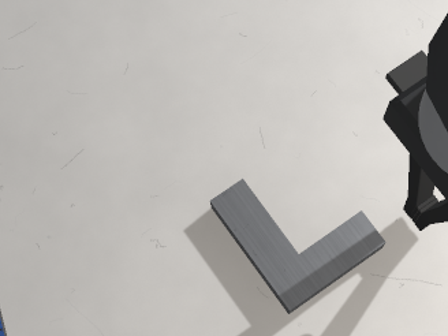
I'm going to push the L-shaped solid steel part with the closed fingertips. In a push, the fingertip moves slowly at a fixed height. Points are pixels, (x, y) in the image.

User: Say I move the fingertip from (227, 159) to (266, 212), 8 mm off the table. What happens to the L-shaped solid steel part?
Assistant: It slides along with almost no turn.

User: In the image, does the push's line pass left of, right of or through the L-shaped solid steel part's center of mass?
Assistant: Through it

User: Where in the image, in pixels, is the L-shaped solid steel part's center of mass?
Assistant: (293, 248)

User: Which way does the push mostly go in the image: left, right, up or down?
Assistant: down
